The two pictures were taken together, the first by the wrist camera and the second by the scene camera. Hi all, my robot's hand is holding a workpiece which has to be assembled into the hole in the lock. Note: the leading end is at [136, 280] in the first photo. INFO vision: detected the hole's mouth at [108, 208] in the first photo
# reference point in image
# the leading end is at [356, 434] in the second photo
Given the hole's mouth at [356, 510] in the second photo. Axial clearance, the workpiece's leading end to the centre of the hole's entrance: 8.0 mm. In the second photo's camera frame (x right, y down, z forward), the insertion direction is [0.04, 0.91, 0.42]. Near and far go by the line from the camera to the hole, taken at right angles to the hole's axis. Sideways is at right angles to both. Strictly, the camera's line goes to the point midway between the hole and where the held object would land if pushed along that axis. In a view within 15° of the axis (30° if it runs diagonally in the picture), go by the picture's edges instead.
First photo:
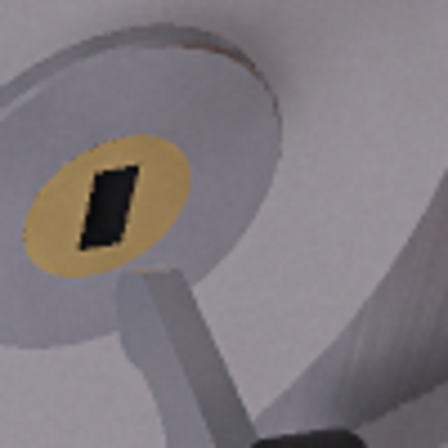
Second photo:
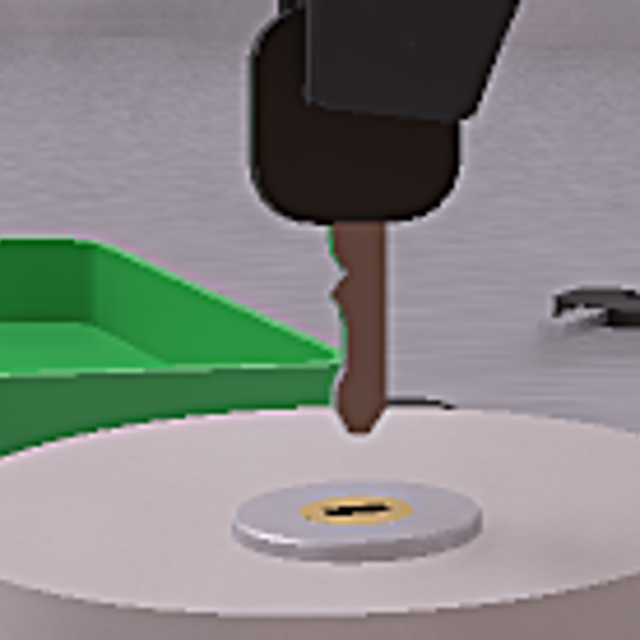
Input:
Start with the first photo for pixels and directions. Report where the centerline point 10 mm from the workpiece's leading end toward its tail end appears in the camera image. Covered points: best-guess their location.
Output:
[180, 382]
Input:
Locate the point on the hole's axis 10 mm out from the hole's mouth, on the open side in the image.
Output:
[165, 301]
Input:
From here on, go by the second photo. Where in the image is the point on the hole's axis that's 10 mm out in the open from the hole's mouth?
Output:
[355, 419]
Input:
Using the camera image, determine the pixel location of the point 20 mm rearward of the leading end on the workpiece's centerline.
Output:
[355, 243]
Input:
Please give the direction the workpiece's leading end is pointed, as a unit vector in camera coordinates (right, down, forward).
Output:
[0.02, 0.95, 0.30]
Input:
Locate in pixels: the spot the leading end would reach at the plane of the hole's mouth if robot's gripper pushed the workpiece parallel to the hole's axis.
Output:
[357, 507]
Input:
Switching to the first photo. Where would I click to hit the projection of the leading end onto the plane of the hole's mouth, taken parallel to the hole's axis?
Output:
[92, 205]
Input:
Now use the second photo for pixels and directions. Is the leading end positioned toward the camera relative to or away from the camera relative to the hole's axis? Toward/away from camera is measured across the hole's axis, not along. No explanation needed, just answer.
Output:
away
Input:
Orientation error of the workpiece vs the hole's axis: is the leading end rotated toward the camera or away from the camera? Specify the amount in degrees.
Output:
7 degrees toward
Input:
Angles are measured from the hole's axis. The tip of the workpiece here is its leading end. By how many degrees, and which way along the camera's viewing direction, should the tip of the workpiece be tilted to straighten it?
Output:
7° away from the camera
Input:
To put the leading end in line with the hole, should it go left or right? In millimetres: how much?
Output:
0.2 mm left
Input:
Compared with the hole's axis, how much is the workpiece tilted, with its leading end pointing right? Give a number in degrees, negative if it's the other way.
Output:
0
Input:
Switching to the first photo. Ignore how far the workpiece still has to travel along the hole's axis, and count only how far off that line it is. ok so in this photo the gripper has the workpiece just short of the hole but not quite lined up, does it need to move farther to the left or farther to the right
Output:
farther to the right
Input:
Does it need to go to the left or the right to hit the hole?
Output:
right
